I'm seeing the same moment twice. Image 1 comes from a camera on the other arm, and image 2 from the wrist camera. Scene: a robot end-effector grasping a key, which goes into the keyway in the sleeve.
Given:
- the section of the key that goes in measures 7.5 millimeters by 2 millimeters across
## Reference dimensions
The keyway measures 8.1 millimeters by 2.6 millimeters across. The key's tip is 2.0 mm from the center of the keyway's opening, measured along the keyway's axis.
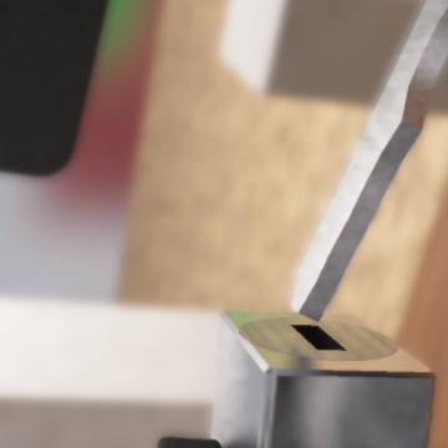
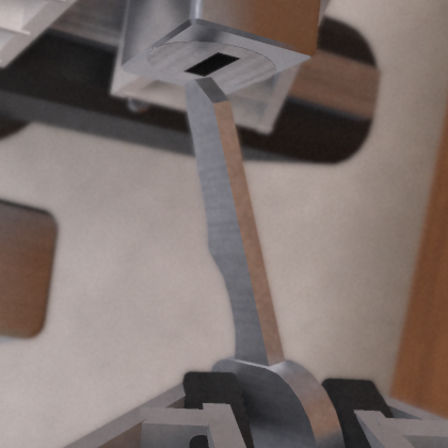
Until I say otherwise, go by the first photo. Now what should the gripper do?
Swing the key's tail end 20° to the left and 6° nearer to the camera, pivoting on its tip. Shift the key 1.2 mm to the right. Then push it straight in.
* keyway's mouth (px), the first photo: (317, 337)
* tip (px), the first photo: (304, 314)
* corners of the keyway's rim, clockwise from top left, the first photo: (289, 325), (317, 325), (347, 351), (316, 350)
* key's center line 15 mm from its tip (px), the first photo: (381, 153)
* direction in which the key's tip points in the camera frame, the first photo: [-0.41, 0.91, 0.11]
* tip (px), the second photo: (197, 80)
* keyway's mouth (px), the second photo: (210, 64)
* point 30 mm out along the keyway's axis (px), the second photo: (177, 357)
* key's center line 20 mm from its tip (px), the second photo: (238, 270)
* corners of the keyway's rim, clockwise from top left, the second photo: (183, 71), (218, 51), (241, 57), (204, 76)
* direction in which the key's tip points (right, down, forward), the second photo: [-0.21, -0.98, 0.01]
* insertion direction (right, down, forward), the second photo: [0.12, -0.98, 0.16]
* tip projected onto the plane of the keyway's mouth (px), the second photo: (199, 61)
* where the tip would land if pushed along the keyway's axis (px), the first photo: (302, 337)
